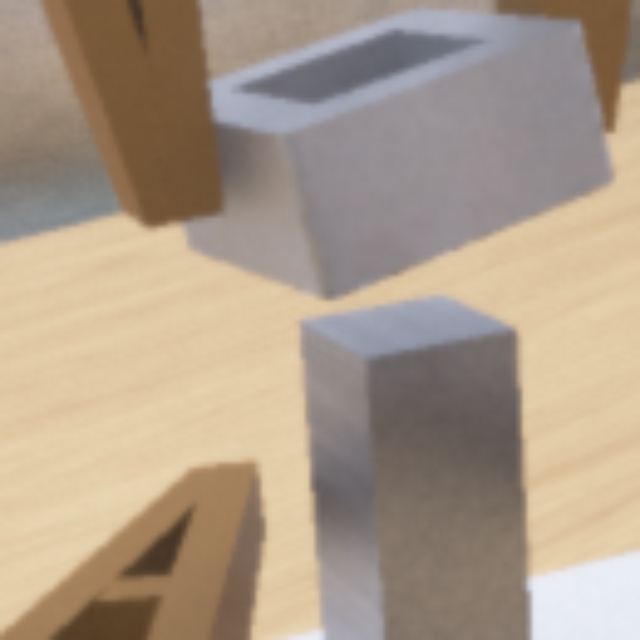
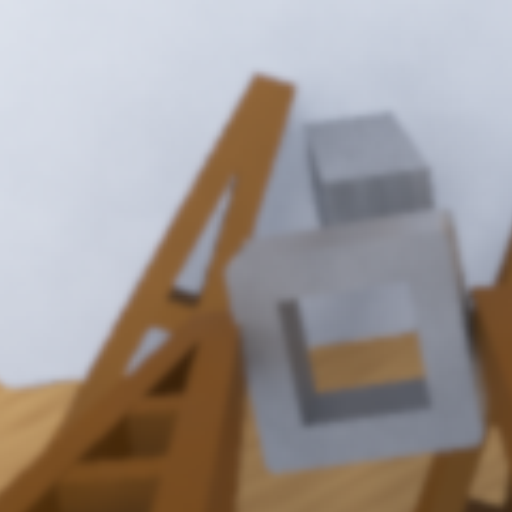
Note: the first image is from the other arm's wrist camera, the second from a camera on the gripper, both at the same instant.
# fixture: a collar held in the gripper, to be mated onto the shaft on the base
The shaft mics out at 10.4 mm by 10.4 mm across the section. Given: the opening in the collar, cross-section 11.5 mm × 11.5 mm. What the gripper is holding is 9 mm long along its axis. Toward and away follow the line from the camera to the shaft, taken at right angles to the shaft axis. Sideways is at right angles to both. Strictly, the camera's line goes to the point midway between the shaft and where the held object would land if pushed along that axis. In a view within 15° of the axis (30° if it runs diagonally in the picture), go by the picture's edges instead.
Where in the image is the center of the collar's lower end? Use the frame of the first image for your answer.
(396, 219)
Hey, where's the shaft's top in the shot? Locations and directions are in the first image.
(406, 324)
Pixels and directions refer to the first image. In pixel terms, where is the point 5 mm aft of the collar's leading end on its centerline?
(375, 138)
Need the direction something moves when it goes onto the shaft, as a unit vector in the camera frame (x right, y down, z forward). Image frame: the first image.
[0.06, 0.97, 0.24]
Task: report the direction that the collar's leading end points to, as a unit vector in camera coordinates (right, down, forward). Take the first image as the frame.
[0.24, 0.93, 0.28]
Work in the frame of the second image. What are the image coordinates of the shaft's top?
(383, 227)
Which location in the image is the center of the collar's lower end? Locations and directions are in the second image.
(366, 324)
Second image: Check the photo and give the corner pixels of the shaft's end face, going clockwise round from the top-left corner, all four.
(322, 182), (430, 167), (442, 271), (336, 287)
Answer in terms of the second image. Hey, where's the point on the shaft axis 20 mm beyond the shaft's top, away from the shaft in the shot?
(407, 281)
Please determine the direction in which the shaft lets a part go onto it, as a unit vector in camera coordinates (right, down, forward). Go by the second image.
[-0.06, -0.18, 0.98]
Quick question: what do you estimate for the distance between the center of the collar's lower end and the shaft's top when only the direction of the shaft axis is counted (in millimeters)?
9 mm
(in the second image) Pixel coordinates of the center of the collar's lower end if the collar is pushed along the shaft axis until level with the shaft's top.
(358, 299)
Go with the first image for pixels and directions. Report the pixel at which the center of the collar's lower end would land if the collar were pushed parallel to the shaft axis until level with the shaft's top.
(405, 358)
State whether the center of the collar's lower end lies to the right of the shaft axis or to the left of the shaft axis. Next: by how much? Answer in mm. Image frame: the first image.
0 mm
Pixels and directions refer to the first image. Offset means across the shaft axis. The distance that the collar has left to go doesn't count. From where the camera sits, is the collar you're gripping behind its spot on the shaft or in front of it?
In front
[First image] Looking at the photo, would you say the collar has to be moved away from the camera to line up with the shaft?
Yes
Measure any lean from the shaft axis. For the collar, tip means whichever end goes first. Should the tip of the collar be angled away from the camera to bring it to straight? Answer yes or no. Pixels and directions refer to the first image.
no
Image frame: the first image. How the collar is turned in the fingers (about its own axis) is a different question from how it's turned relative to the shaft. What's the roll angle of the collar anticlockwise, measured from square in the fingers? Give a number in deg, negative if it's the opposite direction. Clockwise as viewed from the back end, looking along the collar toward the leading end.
+6
